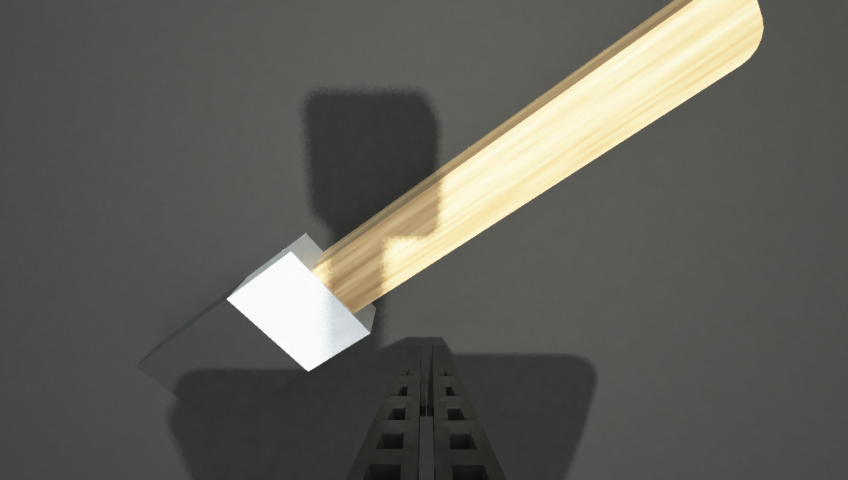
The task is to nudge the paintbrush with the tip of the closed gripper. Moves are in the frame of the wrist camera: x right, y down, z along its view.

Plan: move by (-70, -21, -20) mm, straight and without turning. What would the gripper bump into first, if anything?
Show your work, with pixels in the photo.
Path of the gripper's tip: (426, 350) to (173, 297)
Height above the table: 7 mm to 17 mm
After 16 mm, a finger hits the paintbrush at (355, 341).
Answer: The paintbrush

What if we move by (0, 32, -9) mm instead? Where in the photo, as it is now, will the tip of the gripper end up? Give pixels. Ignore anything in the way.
(426, 465)
